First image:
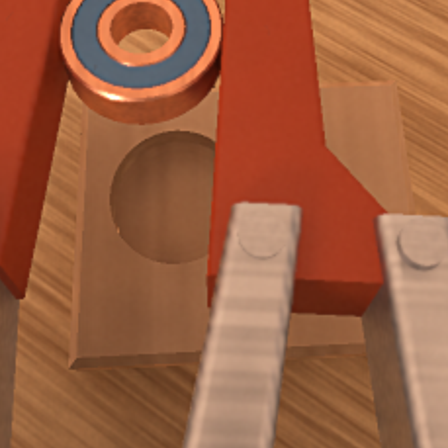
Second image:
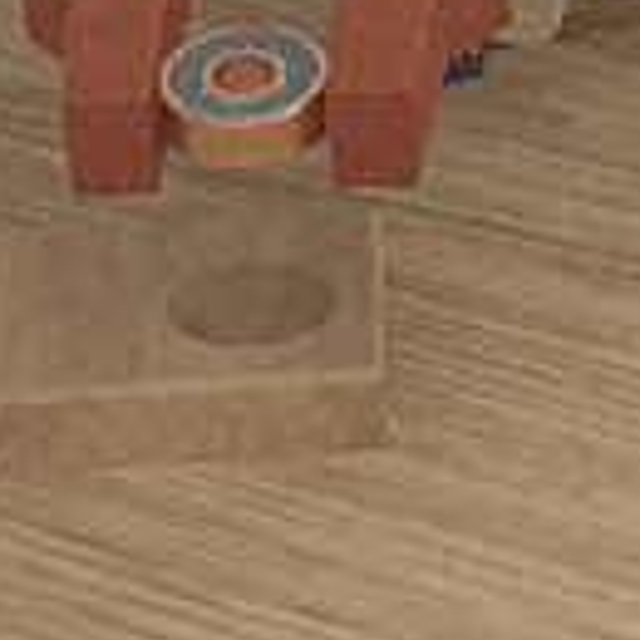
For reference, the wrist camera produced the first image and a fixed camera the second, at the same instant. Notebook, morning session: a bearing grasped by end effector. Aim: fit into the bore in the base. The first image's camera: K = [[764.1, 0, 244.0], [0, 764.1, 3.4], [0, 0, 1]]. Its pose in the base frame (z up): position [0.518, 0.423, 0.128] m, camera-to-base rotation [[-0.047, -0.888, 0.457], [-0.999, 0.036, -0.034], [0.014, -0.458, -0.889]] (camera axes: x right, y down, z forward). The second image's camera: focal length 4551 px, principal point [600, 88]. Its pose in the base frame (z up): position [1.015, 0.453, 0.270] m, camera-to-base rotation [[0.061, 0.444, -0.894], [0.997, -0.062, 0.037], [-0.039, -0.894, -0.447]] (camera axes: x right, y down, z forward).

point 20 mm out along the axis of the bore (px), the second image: [239, 153]
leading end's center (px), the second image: [249, 117]
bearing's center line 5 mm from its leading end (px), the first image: [142, 32]
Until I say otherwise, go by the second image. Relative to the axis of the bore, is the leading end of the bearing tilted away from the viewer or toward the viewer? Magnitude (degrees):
8 deg away
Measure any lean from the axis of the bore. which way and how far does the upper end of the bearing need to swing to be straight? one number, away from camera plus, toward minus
+8°
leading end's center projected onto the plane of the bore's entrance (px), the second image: [267, 347]
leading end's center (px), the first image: [145, 53]
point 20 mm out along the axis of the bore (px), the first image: [166, 158]
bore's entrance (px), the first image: [176, 194]
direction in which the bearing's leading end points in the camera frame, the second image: [0.06, 0.82, 0.57]
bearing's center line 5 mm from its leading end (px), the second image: [244, 80]
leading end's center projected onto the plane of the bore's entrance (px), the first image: [164, 128]
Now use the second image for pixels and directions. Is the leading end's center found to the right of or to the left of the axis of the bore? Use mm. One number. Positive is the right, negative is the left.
1.4
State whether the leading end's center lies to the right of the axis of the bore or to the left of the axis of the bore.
right
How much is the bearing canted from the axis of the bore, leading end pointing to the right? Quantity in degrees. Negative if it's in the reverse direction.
2
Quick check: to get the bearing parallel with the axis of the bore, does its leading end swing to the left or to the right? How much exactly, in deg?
2 deg left
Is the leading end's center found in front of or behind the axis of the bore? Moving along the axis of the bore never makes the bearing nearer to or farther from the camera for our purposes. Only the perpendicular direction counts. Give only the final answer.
in front
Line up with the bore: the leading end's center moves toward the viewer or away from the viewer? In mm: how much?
10.7 mm away
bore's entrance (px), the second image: [252, 304]
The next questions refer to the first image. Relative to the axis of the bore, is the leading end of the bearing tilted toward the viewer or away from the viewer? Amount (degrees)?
8 deg toward
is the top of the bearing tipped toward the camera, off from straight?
no
